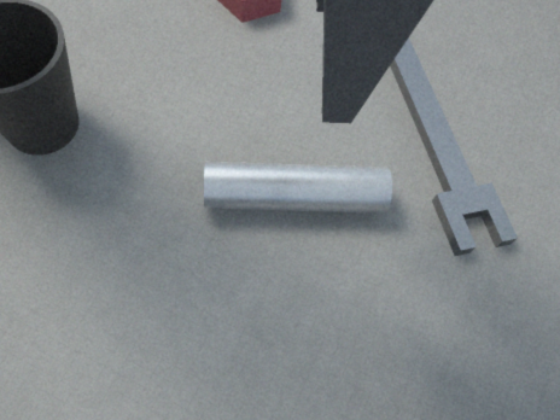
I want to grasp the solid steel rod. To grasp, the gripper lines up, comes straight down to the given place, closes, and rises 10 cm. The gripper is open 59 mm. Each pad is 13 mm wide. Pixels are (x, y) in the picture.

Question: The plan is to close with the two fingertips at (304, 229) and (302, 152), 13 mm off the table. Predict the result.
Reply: It's held firmly, and lifts cleanly.
